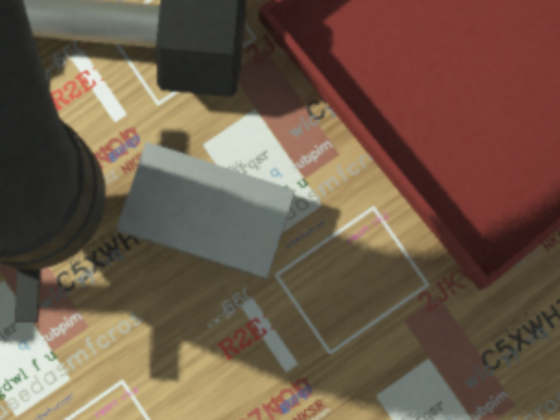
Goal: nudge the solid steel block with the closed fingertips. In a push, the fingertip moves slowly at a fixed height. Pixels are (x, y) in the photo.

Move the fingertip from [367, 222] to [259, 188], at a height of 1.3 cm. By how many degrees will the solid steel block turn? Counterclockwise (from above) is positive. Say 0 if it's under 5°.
16
